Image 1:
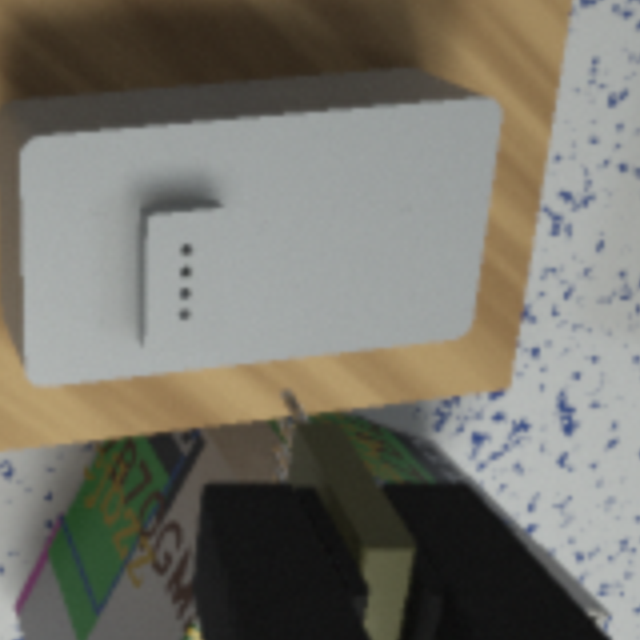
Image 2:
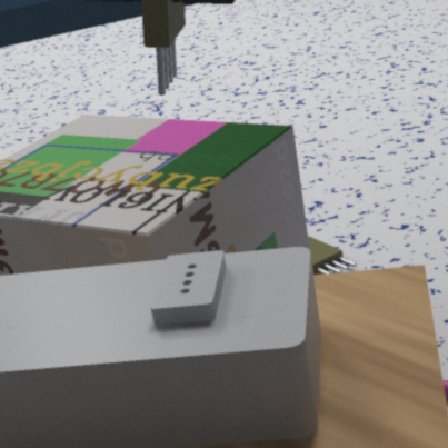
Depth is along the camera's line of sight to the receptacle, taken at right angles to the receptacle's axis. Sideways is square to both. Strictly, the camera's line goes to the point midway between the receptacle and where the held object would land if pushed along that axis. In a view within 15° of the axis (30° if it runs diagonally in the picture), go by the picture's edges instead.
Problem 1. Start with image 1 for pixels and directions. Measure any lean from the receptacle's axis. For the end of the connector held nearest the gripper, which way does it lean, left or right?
left
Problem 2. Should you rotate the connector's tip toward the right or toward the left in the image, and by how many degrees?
Toward the left, 6°
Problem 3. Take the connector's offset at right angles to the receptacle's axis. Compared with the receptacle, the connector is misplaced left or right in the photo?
Left
